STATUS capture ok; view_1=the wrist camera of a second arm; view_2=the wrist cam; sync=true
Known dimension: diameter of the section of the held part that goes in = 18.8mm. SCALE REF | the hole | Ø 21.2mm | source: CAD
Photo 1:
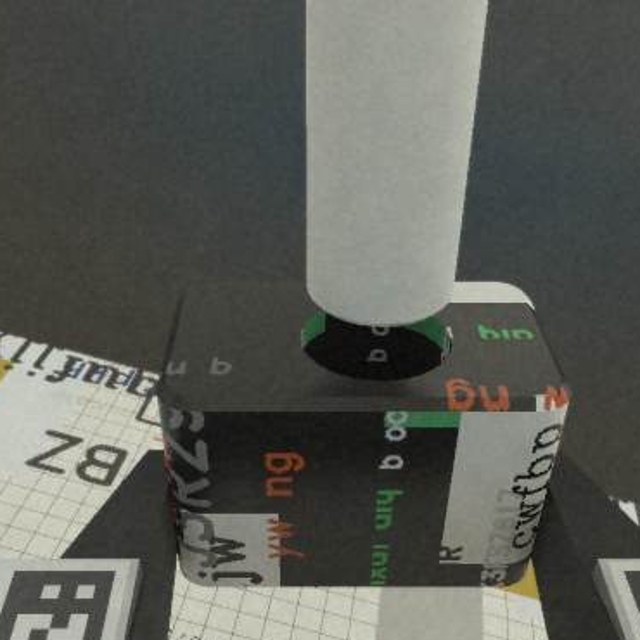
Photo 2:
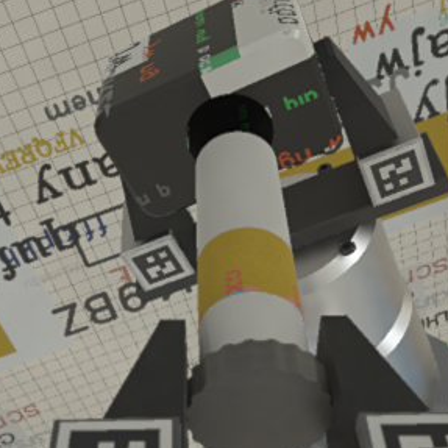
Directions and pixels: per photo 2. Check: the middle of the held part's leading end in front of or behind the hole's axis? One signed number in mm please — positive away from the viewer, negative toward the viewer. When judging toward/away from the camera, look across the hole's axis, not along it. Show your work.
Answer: Photo 2: tip at (235, 166), hole at (229, 134)
Photo 1: tip at (379, 292), hole at (375, 337)
Let g be the gap along the axis, d the offset away from photo 2's camera, and s the offset to the right in photo 2
s ≈ 0.7 mm
In photo 2 it looks 7.3 mm out along the axis: 0.49 g + 0.87 d = 7.3
In photo 1 it looks 5.8 mm out along the axis: 0.85 g - 0.52 d - 0.11 s = 5.8
Solving: g = 9.0 mm, d = 3.3 mm
Answer: 3.3
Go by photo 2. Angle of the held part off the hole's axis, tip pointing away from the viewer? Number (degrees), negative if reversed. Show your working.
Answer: If it were straight, the held part would be seen about 32° from end-on
It's seen about 31° from end-on
Its tail end leans 32 - 31 = 1° toward the viewer, so its tip points away from the viewer
Answer: 1
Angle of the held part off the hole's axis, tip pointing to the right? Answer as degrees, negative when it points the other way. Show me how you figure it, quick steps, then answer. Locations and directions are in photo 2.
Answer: Tip at (235, 166)
50 mm back along its center line: (249, 311)
If it were straight, that would be at (251, 311)
The difference has a component of 2.1 px to the left
At about 5.5 px/mm, that's 2.1 / 5.5 = 0.4 mm
Its tail end leans asin(0.4 / 50) = 0° that way
Answer: 0
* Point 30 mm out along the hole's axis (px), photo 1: (390, 120)
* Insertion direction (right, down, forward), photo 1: [0.00, 0.79, 0.61]
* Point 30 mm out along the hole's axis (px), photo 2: (236, 206)
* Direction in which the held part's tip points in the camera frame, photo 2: [0.01, -0.67, 0.74]
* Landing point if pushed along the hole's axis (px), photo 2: (233, 146)
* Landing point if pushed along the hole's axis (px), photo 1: (375, 351)
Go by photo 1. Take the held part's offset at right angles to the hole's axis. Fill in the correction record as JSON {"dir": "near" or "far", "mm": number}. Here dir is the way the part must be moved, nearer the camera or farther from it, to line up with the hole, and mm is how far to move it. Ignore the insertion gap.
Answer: {"dir": "far", "mm": 3.4}
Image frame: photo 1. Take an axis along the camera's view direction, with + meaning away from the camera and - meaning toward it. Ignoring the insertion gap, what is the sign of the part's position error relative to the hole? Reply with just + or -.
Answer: -
